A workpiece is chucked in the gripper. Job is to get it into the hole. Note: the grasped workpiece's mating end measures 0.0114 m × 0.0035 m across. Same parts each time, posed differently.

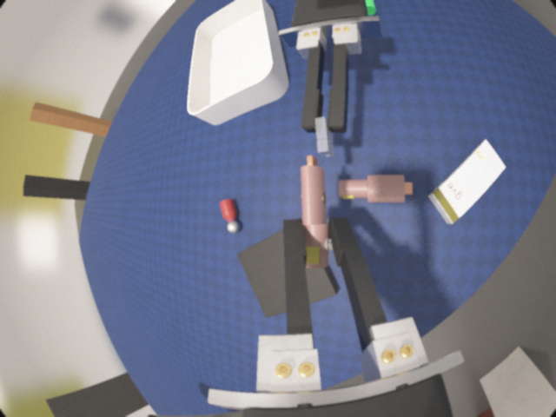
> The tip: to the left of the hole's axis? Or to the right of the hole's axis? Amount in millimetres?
left, 10.0 mm
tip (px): [312, 157]
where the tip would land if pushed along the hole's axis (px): [311, 151]

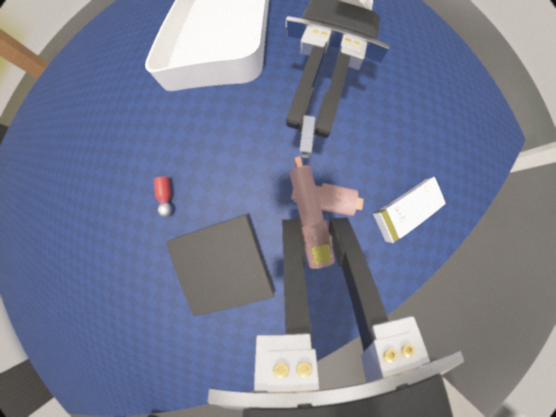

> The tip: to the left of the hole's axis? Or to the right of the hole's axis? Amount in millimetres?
left, 5.2 mm
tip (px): [296, 159]
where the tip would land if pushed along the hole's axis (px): [297, 152]

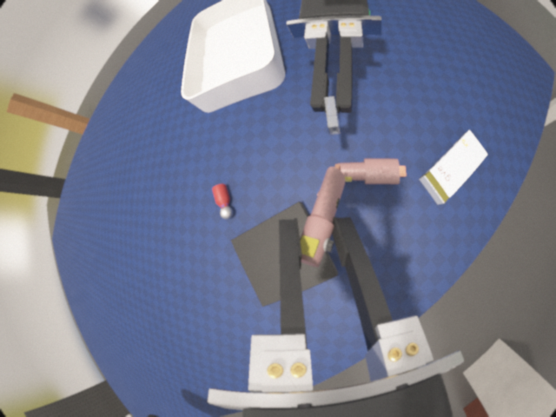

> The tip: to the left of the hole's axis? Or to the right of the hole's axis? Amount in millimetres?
right, 0.5 mm
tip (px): [338, 168]
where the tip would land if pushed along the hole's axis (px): [335, 131]

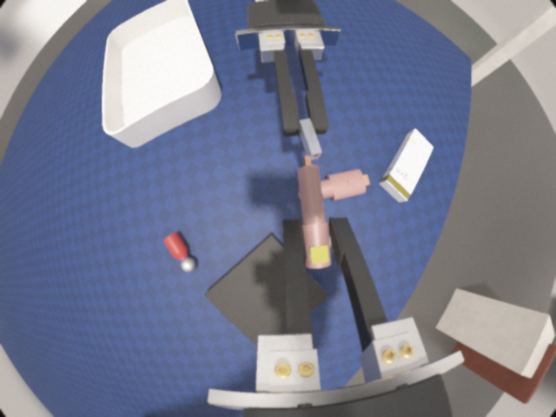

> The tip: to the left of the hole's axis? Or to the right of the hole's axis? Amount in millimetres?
left, 6.3 mm
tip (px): [306, 158]
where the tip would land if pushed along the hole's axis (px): [306, 157]

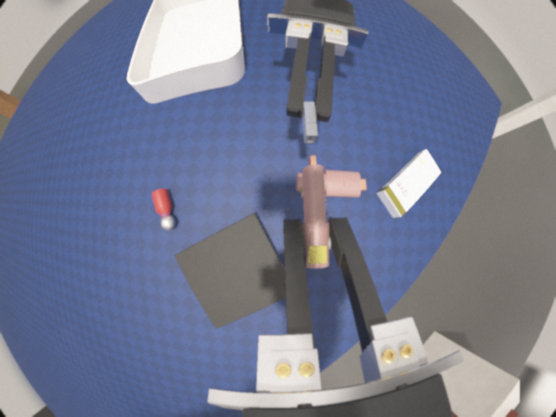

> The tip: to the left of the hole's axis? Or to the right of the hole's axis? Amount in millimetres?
0.0 mm
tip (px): [311, 158]
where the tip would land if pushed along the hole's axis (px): [310, 139]
